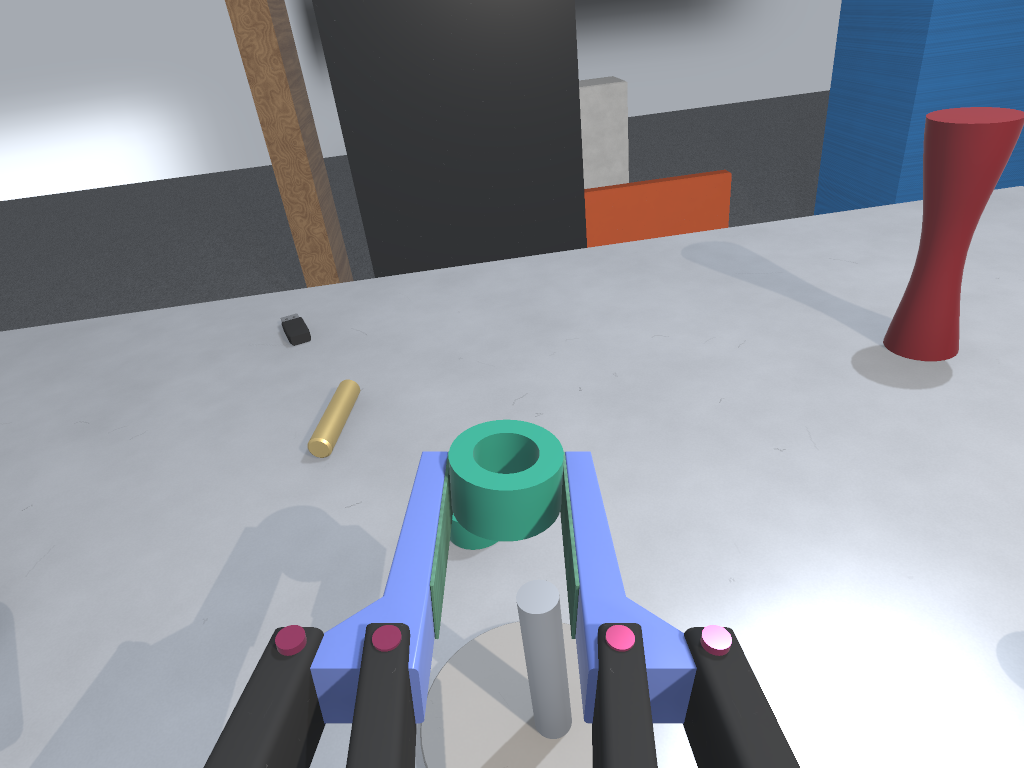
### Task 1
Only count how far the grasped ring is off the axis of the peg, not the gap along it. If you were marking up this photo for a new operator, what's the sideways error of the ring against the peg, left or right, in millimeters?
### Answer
Left, 4.3 mm

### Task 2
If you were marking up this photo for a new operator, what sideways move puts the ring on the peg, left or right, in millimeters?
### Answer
Right, 4.3 mm

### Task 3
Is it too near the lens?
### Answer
No

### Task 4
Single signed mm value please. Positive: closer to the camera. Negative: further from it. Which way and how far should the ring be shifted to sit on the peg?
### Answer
2.4

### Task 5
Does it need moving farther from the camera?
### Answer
No.

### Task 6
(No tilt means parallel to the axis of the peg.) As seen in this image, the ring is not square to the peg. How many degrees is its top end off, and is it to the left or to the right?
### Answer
6.0 degrees, to the right

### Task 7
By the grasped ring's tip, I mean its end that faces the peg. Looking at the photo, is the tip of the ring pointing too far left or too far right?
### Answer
It's pointing too far left.

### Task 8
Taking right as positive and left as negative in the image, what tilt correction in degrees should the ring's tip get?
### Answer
6.0°
